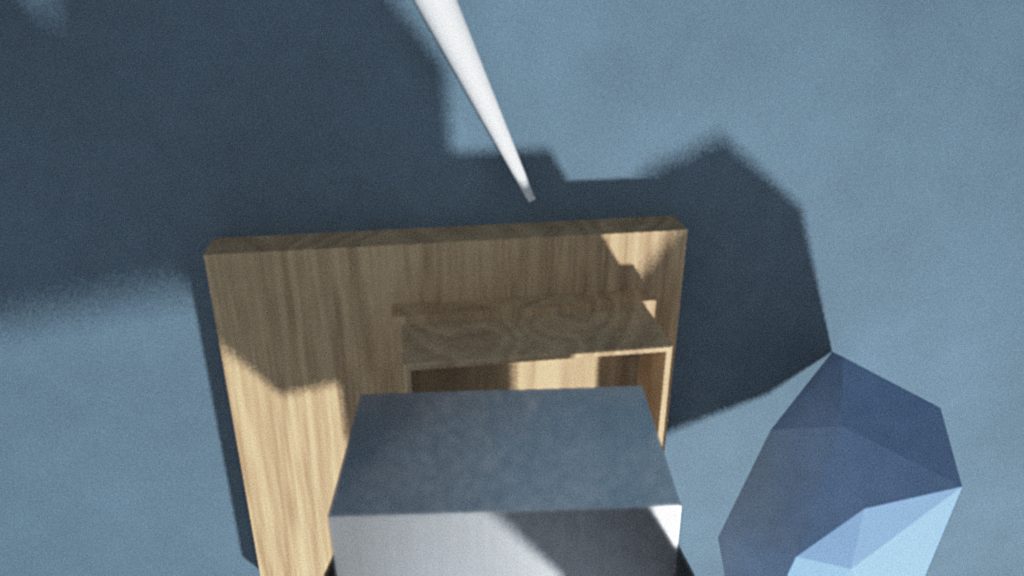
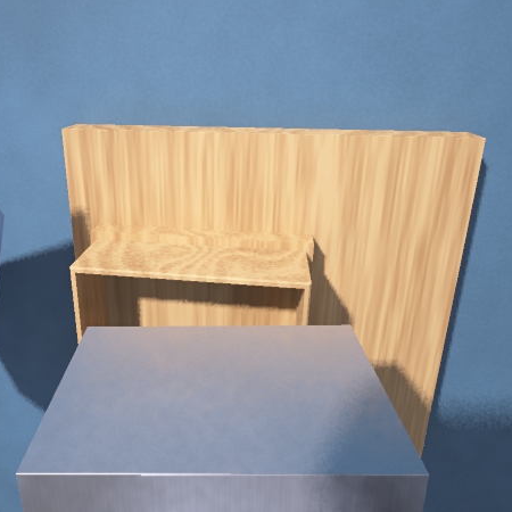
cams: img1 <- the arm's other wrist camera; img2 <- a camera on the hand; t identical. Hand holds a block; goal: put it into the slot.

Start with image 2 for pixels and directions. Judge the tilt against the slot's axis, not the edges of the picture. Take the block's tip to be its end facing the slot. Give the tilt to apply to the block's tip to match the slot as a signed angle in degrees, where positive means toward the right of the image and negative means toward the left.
+7°

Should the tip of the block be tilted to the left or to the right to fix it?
The tip should be tilted to the right.

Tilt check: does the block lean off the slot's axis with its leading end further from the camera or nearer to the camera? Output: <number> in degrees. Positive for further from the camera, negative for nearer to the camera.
2

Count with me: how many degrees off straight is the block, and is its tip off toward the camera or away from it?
2 degrees, away from the camera.

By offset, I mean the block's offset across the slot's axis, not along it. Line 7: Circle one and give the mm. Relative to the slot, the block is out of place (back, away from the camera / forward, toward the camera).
Back, away from the camera, 0.8 mm

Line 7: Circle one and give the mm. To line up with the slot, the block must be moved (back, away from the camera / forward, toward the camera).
Forward, toward the camera, 0.8 mm

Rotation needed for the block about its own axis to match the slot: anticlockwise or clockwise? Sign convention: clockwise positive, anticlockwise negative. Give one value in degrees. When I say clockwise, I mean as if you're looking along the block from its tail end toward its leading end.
1
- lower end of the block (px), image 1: (504, 500)
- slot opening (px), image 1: (539, 466)
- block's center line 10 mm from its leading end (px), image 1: (505, 534)
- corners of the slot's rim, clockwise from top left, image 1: (410, 370), (666, 351), (647, 546), (422, 571)
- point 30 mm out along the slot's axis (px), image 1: (567, 563)
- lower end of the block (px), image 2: (219, 430)
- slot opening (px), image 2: (187, 376)
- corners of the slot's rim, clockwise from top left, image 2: (75, 272), (304, 288), (290, 472), (93, 447)
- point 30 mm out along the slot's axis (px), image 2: (158, 484)
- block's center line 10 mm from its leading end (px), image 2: (219, 469)
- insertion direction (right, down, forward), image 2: [0.15, -0.31, 0.94]
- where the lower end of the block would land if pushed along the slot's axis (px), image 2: (225, 388)
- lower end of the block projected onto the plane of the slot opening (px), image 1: (496, 461)

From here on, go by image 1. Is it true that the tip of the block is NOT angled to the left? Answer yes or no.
yes

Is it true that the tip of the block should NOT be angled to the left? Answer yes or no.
no
